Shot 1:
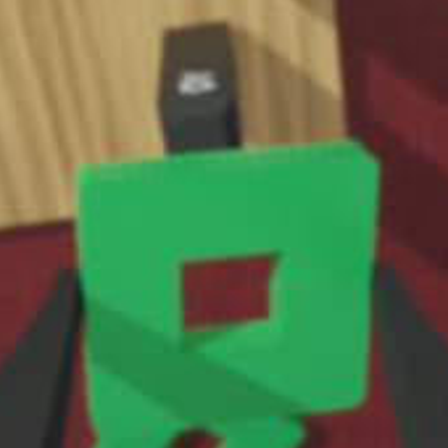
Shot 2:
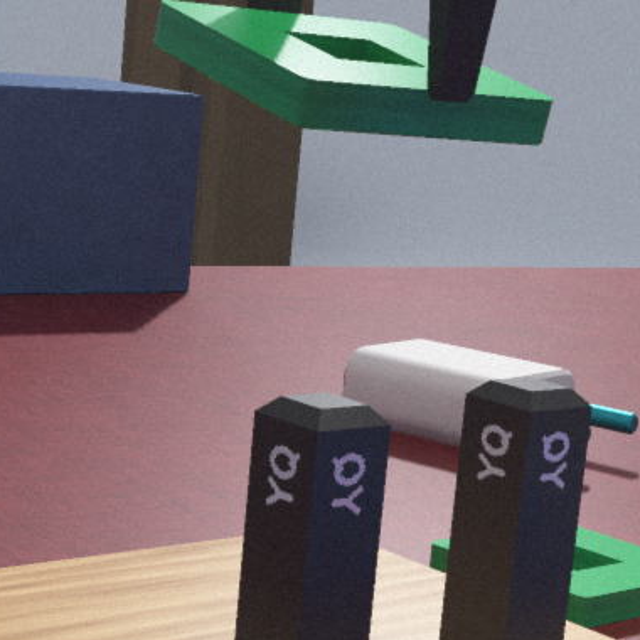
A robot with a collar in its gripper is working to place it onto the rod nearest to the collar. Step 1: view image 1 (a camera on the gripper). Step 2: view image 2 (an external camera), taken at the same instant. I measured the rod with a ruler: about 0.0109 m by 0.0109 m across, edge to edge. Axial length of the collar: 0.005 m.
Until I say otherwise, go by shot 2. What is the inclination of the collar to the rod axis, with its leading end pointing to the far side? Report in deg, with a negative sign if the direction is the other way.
9
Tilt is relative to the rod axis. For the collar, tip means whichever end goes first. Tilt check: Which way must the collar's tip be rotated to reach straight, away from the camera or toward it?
The tip must be rotated 9° toward the camera.
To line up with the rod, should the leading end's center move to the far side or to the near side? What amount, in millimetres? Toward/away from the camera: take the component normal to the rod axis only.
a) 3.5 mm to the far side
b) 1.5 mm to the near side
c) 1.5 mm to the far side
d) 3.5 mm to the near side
a
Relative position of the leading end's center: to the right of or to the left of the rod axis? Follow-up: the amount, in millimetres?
1.1 mm left
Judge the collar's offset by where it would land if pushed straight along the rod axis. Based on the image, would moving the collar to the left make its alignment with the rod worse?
Yes
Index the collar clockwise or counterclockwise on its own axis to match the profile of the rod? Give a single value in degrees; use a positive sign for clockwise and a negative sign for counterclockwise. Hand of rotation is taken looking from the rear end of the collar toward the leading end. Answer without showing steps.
-8
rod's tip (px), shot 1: (201, 140)
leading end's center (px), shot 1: (222, 281)
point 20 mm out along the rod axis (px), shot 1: (201, 204)
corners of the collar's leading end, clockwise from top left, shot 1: (72, 163), (363, 138), (350, 382), (90, 415)
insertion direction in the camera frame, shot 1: [-0.02, -0.49, 0.87]
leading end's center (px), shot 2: (343, 94)
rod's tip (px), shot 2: (324, 400)
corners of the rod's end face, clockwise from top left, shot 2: (281, 395), (327, 392), (368, 404), (321, 408)
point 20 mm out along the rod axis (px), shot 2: (341, 223)
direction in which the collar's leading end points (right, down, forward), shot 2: [-0.20, 0.92, 0.35]
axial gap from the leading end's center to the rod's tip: 34.1 mm
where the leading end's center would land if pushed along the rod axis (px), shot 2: (314, 405)
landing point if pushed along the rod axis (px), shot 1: (218, 159)
